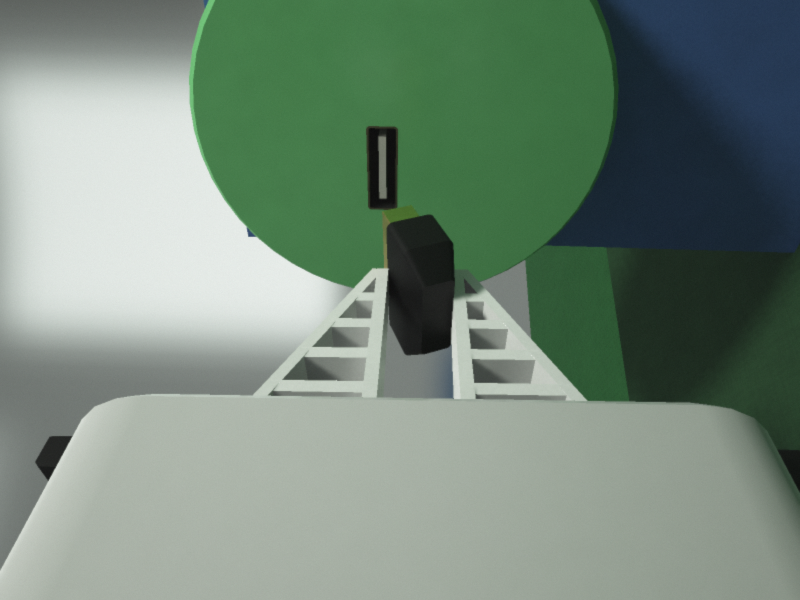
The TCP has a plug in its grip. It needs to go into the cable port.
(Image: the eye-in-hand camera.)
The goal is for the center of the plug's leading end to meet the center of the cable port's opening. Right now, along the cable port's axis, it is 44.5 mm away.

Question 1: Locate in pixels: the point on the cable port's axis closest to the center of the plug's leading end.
(372, 256)

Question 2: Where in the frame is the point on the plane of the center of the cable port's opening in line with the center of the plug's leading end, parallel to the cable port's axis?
(402, 166)

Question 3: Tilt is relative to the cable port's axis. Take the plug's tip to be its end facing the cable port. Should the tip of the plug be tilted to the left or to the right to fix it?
The tip should be tilted to the right.

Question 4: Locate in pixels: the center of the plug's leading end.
(397, 252)

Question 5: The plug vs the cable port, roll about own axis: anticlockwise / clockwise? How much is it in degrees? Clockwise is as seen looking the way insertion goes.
1° anticlockwise

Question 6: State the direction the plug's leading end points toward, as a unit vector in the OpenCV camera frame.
[-0.34, -0.62, 0.70]

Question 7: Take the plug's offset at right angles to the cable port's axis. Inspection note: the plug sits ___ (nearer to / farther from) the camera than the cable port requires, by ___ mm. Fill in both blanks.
Nearer to, 2.0 mm

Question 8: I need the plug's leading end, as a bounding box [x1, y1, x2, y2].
[381, 204, 411, 296]

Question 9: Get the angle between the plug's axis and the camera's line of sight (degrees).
41

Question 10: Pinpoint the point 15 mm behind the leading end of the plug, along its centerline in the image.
(419, 289)

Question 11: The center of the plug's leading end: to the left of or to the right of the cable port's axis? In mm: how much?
6.1 mm right

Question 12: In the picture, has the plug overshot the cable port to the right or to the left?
It has overshot to the right.
